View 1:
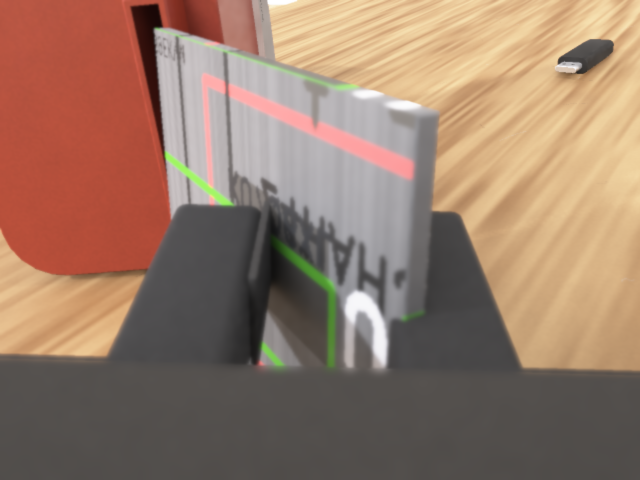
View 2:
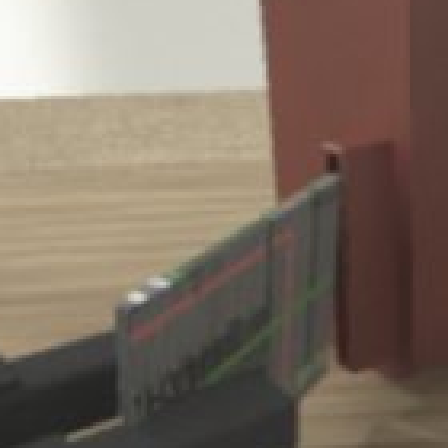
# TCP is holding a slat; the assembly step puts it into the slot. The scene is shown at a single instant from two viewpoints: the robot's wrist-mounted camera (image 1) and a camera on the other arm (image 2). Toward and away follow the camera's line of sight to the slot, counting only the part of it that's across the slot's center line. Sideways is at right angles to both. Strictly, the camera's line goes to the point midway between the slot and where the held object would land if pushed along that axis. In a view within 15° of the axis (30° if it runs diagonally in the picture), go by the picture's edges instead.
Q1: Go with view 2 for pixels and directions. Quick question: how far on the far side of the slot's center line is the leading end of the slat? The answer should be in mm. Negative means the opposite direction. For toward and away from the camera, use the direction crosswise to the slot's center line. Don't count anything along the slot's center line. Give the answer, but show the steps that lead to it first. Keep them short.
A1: View 2: tip at (329, 279), slot at (338, 265)
View 1: tip at (172, 161), slot at (173, 144)
Let g be the gap along the axis, d the offset away from view 2's camera, and s the offset downward in view 2
s ≈ 2.2 mm
In view 2 it looks 2.7 mm out along the axis: 0.85 g + 0.53 d = 2.7
In view 1 it looks 2.8 mm out along the axis: 0.4 g + 0.83 d + 0.38 s = 2.8
Solving: g = 2.4 mm, d = 1.2 mm
=> 1.2
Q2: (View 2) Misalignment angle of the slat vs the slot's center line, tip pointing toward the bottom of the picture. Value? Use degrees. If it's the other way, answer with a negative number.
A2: -12
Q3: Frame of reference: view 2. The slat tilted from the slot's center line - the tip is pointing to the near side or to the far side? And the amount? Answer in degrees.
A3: 28° to the far side
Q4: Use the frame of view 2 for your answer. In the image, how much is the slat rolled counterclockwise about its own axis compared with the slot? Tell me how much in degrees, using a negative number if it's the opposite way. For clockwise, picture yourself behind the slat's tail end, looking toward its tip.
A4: -7
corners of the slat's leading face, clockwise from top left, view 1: (153, 28), (168, 27), (188, 275), (176, 278)
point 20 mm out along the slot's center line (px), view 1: (147, 187)
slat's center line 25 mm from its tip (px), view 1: (224, 203)
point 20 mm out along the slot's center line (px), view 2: (259, 289)
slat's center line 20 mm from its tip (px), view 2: (288, 314)
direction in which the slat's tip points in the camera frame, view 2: [0.33, -0.43, 0.84]
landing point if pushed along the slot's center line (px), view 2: (338, 276)
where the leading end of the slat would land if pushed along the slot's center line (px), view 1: (175, 157)
